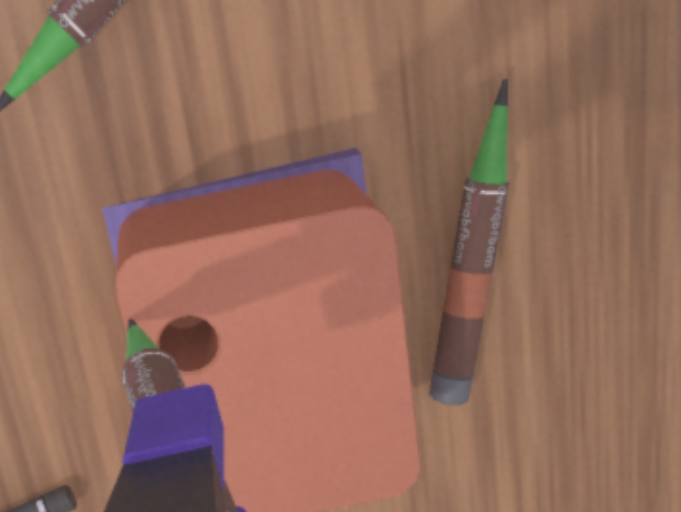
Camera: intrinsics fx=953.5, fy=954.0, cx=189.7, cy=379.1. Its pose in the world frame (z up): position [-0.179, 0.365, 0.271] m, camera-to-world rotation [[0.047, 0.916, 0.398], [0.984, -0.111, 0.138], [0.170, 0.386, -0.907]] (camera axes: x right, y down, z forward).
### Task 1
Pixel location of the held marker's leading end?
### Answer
(130, 320)
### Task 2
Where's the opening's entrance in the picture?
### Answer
(188, 345)
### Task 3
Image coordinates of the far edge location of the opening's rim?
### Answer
(190, 372)
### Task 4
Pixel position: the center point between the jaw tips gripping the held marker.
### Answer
(197, 477)
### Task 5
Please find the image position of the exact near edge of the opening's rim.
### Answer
(187, 317)
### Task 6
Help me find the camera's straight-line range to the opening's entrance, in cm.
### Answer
24.5 cm
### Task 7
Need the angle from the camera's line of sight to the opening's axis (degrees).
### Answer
23
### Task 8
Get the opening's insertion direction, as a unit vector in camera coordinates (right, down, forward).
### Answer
[-0.05, -0.41, 0.91]
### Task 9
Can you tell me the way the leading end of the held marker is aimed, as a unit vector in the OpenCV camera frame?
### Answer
[-0.20, -0.47, 0.86]
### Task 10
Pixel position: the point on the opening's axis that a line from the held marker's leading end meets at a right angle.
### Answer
(189, 345)
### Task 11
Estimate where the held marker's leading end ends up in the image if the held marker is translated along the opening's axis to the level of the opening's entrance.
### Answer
(130, 320)
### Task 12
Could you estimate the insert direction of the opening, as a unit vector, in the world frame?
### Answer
[-0.02, 0.12, -0.99]
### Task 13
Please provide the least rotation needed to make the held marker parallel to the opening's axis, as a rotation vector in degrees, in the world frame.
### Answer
[9, -4, -1]
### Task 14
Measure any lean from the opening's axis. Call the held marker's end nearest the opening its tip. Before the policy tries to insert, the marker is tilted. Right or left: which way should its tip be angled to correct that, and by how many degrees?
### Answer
Right, 9 degrees
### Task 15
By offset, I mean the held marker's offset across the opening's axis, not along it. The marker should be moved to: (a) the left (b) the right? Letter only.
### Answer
b
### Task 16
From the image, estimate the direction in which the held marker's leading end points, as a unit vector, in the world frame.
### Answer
[-0.09, -0.03, -1.00]
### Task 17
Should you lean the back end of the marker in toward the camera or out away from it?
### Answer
toward
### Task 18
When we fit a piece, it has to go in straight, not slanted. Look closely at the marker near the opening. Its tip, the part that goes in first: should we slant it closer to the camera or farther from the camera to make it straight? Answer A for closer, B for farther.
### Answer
B
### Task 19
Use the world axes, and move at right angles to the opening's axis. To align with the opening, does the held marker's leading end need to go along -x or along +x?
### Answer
+x
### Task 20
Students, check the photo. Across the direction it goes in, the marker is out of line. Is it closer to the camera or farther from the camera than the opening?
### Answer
Closer
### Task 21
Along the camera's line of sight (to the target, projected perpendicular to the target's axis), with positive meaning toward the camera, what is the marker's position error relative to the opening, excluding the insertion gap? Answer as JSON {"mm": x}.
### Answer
{"mm": 7.9}
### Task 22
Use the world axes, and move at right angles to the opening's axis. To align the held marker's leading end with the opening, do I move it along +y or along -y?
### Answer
+y
